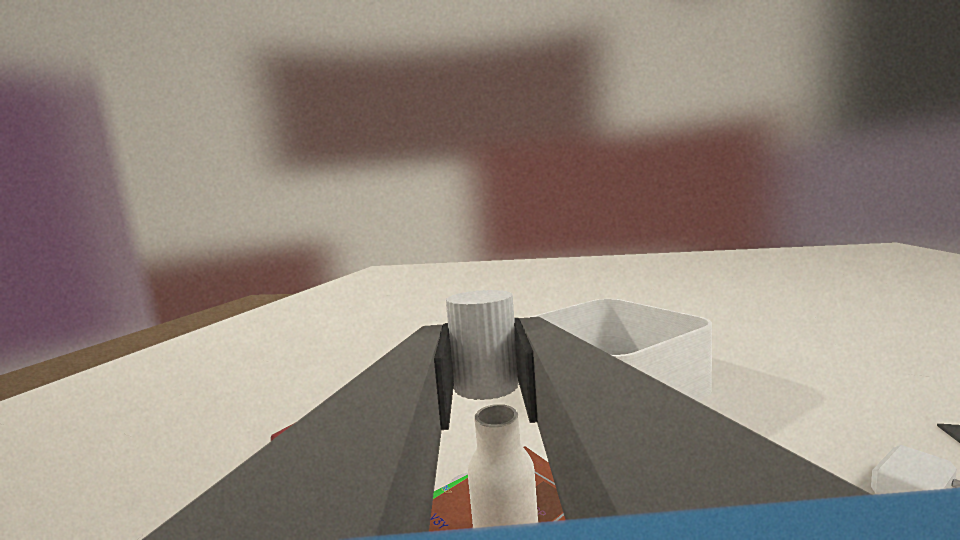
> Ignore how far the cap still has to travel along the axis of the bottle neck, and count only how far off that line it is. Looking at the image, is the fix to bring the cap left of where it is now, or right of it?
The fix is to bring it right.

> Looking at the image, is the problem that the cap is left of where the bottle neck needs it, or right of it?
It's left of it.

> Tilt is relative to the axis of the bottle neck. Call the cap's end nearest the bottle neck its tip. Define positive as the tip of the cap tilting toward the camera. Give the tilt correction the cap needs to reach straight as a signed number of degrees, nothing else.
-2

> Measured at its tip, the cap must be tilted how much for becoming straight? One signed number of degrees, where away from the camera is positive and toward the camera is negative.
+2°

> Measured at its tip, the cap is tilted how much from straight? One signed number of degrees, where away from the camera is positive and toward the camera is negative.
-2°

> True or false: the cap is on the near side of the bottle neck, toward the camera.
False
